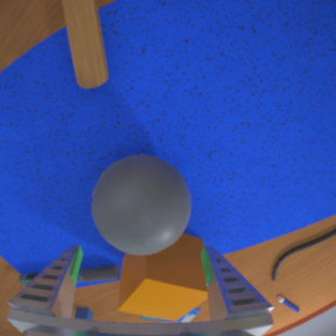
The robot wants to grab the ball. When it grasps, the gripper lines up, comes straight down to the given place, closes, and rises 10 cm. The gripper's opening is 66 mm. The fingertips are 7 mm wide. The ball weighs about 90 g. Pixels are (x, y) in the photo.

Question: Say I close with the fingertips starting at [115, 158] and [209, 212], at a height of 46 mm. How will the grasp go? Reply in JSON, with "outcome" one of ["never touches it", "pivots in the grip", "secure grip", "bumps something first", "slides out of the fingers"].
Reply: {"outcome": "slides out of the fingers"}
